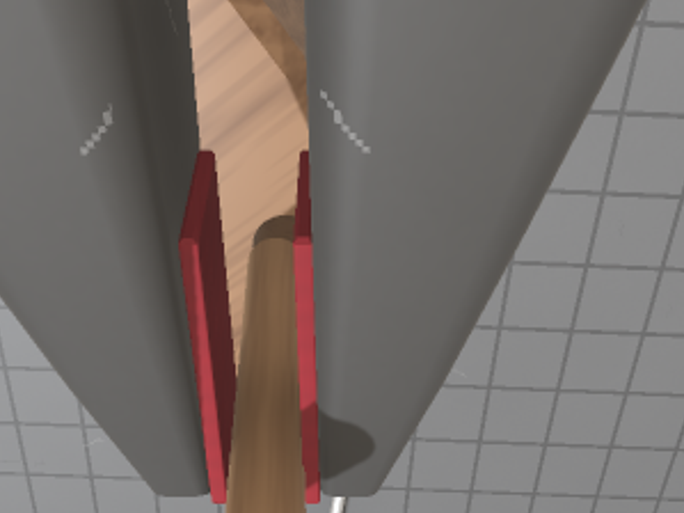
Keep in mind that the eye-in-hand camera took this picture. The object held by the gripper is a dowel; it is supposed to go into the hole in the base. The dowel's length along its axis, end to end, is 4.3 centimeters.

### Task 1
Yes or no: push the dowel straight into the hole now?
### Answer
No. Swing the dowel's tail end 4.7° to the far side, pivoting on its tip. Shift the dowel 0.8 mm right and 0.9 mm to the near side. Then push it straight in.
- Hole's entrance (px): (286, 247)
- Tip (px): (276, 265)
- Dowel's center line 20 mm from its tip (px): (271, 380)
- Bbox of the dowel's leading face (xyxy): [247, 237, 304, 291]
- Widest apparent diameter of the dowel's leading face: 57 px
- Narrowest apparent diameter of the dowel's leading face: 53 px
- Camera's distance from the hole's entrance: 9.9 cm
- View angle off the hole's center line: 28.4°
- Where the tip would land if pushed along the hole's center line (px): (277, 255)
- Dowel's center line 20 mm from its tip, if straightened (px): (262, 397)
